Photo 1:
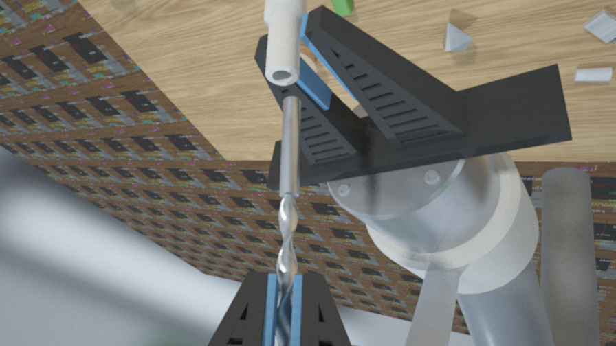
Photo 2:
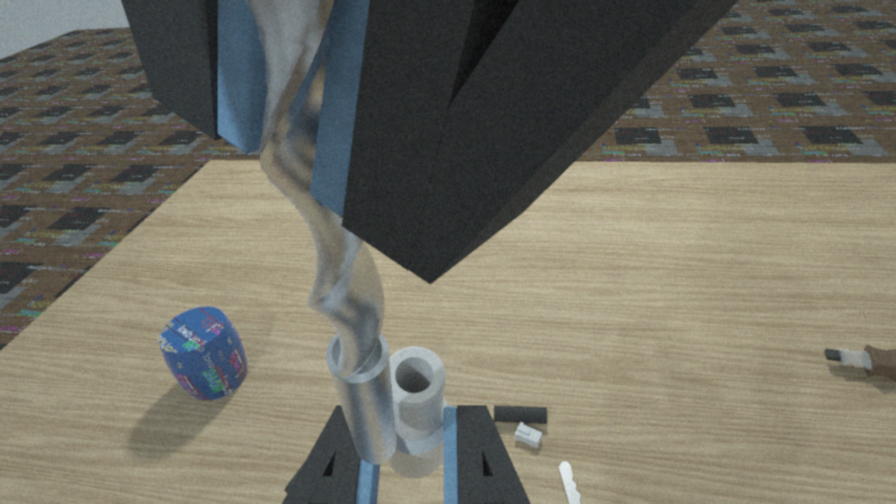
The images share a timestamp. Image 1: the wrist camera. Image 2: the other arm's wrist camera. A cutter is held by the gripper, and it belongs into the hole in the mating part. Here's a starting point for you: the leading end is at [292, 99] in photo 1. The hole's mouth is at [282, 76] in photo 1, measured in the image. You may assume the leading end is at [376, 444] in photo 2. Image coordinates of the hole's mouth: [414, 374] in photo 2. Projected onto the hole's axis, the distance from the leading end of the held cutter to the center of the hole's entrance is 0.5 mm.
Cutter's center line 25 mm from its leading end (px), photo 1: [289, 186]
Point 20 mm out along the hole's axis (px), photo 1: [278, 150]
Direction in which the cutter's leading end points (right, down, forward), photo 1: [0.01, -0.94, 0.35]
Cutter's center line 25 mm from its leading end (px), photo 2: [359, 363]
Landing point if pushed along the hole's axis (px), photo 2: [376, 445]
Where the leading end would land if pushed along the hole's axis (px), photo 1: [292, 98]

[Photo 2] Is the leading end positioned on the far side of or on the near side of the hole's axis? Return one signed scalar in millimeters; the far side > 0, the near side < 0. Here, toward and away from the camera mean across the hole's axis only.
-8

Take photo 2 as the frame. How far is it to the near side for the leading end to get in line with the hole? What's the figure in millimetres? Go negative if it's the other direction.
-8

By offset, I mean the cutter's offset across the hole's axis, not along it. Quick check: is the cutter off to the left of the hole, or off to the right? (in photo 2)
It's off to the left.

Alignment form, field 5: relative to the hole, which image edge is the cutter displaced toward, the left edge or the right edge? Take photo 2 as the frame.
Left edge

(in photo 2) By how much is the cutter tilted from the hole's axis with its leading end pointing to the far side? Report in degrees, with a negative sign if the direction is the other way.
1

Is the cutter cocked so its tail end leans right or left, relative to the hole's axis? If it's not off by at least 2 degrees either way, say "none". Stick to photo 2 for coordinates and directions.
none

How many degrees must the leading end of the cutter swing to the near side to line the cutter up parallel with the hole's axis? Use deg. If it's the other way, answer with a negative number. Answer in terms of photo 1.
0

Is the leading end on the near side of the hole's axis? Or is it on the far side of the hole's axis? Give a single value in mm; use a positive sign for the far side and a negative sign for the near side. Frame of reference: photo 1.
10

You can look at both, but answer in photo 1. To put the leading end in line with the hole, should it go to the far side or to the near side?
Near side
